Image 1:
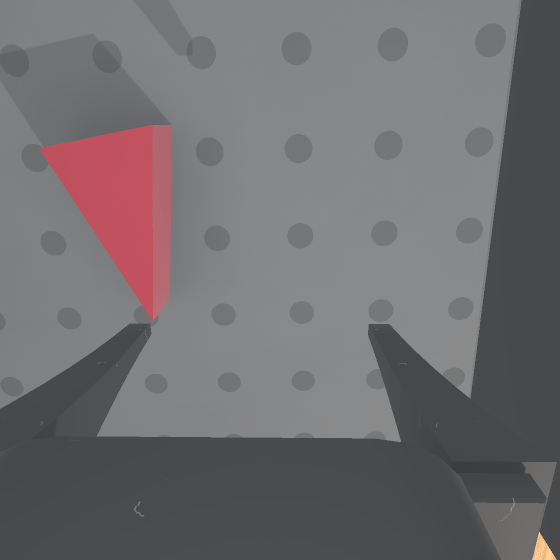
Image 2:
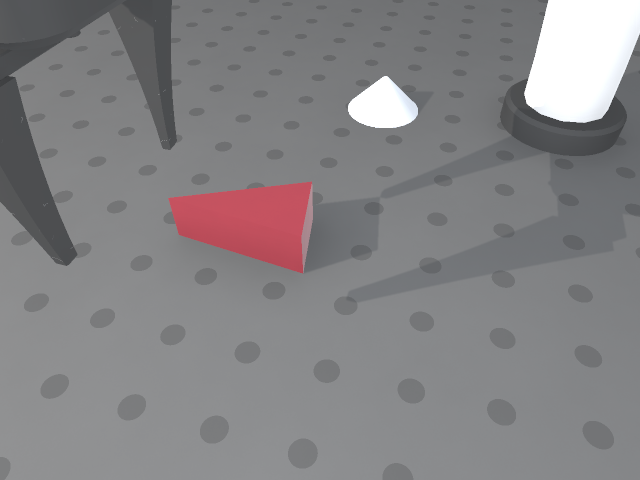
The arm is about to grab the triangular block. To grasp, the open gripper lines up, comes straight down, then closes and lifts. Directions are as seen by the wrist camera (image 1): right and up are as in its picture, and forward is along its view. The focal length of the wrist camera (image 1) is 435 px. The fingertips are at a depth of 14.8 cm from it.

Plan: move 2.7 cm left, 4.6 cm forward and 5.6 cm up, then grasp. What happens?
A finger hits the triangular block on the way in.

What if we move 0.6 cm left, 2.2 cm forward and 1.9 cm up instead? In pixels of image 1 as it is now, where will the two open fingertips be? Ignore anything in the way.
(151, 272) and (341, 272)

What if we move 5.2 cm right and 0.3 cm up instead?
(303, 319) and (522, 319)

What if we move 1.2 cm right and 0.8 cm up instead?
(186, 304) and (404, 304)

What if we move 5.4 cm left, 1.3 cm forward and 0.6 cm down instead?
(16, 340) and (214, 340)

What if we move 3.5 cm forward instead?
(175, 320) and (351, 320)

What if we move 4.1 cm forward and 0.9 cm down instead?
(178, 338) and (349, 338)

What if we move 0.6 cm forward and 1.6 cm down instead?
(155, 372) and (364, 373)
